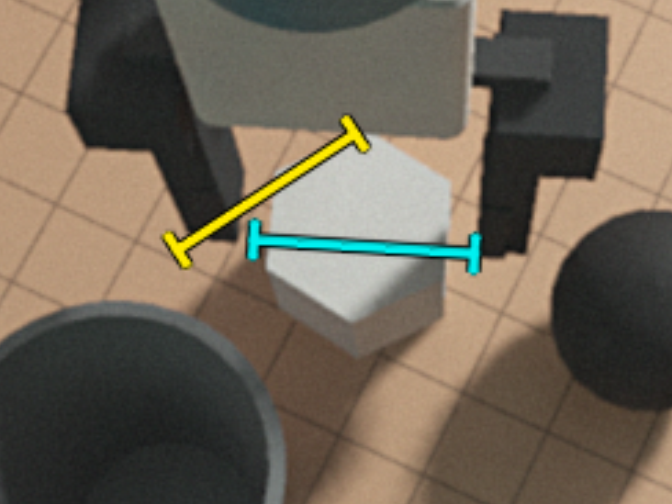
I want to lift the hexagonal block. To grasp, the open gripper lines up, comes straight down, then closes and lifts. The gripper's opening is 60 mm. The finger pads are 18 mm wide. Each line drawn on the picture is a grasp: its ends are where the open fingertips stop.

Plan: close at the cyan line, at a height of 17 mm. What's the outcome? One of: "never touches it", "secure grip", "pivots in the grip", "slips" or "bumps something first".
secure grip
